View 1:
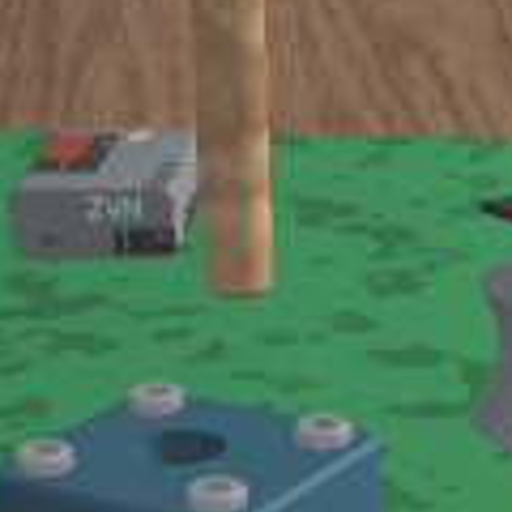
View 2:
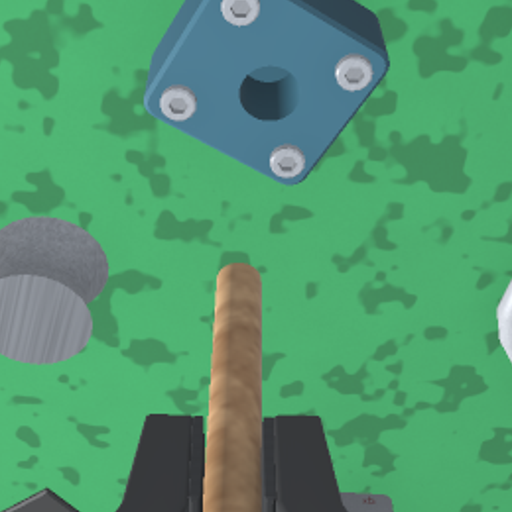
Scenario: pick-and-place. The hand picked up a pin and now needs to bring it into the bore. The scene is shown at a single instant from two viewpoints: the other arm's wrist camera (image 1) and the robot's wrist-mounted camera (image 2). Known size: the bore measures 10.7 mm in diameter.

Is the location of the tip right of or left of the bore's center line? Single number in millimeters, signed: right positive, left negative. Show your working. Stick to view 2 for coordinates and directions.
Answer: Tip at [239, 277], bore at [269, 94]
Gap along the axis ≈ 6.4 mm
Pushed straight in, it lands at [239, 257]
Its miss has a component of 31.7 px left
Scale that way ≈ 5.4 px/mm
Offset = 31.7 / 5.4 = 5.9 mm
So: -5.9
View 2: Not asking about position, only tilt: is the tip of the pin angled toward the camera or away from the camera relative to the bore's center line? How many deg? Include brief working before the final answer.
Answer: If it were straight, the pin would be seen about 38° from end-on
It's seen about 37° from end-on
Its back end leans 38 - 37 = 1° toward the camera, so its tip points away from the camera
So: Away, 1 degree
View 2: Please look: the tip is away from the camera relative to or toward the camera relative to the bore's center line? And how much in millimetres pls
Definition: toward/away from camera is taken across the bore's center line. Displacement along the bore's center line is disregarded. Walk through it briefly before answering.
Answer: View 2: tip at [239, 277], bore at [269, 94]
View 1: tip at [237, 289], bore at [178, 447]
Let g be the gap along the axis, d the offset away from view 2's camera, and s the offset to the right in view 2
s ≈ -5.9 mm
In view 2 it looks 34.5 mm out along the axis: 0.46 g + 0.89 d + 0.03 s = 34.5
In view 1 it looks 18.6 mm out along the axis: 0.93 g + 0.36 d + 0.02 s = 18.6
Solving: g = 6.3 mm, d = 35.7 mm
So: Away, 35.7 mm
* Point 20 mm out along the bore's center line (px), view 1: [168, 271]
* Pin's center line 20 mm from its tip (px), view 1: [231, 127]
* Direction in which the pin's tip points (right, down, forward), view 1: [0.02, 0.88, 0.48]
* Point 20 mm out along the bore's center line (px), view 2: [272, 153]
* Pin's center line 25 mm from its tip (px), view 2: [236, 365]
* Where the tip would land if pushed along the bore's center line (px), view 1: [239, 339]
